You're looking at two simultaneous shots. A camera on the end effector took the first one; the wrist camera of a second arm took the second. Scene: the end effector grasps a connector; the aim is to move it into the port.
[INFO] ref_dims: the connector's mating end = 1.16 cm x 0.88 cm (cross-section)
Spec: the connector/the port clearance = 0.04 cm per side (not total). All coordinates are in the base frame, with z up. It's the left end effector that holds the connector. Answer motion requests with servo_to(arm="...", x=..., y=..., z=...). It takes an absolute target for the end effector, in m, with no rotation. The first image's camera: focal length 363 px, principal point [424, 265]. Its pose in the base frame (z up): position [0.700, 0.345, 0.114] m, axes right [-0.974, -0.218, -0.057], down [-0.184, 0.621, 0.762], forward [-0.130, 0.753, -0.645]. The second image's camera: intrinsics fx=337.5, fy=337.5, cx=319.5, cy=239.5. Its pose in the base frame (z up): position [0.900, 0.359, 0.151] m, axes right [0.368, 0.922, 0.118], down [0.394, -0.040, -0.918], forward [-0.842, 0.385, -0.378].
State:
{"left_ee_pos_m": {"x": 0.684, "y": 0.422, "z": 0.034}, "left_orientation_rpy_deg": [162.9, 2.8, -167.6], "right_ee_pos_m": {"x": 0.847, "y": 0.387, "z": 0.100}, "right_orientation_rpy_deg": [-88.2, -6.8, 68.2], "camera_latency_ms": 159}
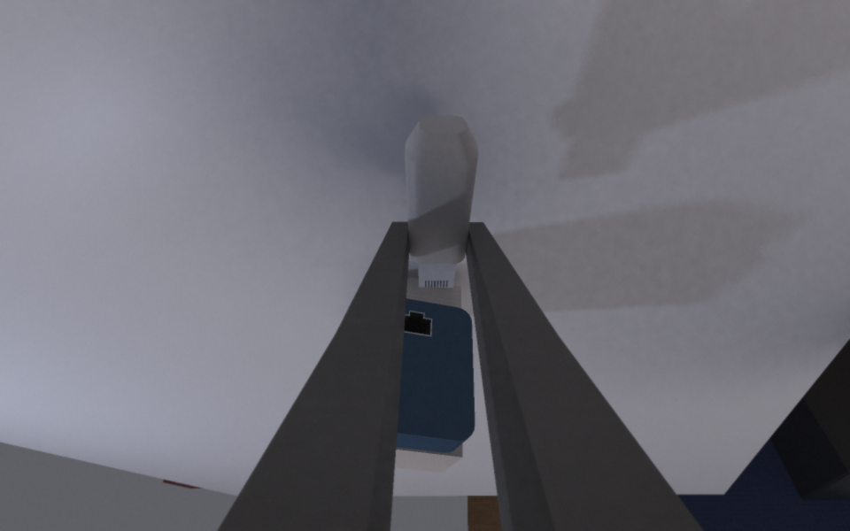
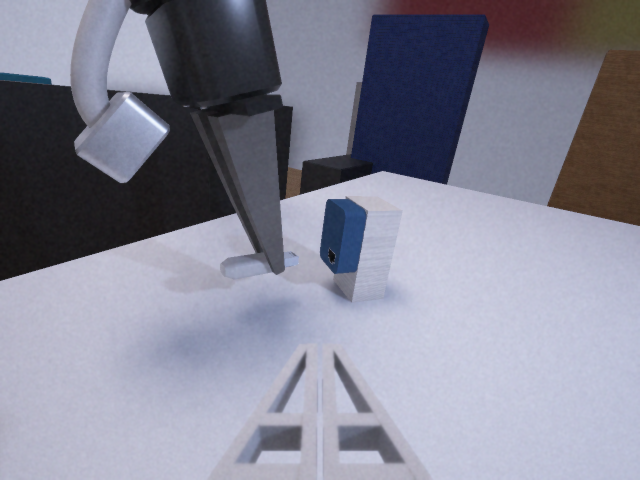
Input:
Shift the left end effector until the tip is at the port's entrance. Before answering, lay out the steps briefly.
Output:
Now at {"x": 0.684, "y": 0.422, "z": 0.034}
Move by {"x": 0.001, "y": 0.031, "z": 0.000}
x: 0.684 + 0.001 = 0.685
y: 0.422 + 0.031 = 0.453
z: 0.034 + 0.000 = 0.034
=> servo_to(arm="left", x=0.685, y=0.453, z=0.034)
